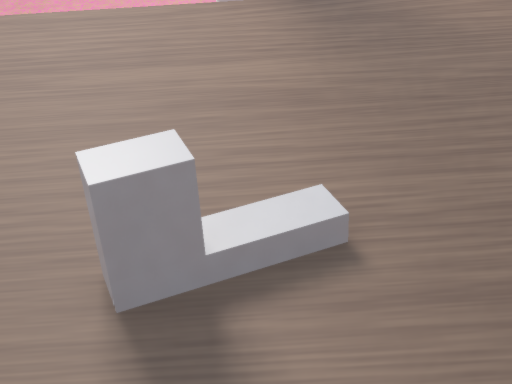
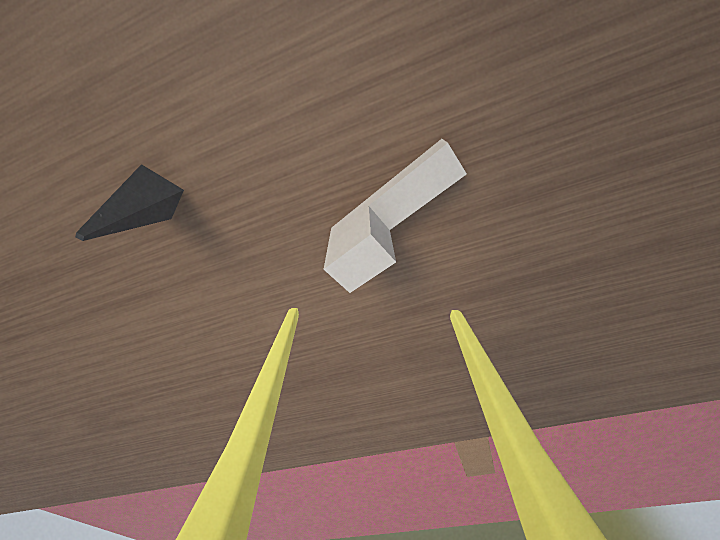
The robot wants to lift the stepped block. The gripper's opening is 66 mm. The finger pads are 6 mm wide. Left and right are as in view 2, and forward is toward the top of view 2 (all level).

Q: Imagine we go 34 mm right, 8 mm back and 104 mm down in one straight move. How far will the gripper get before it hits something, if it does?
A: About 67 mm
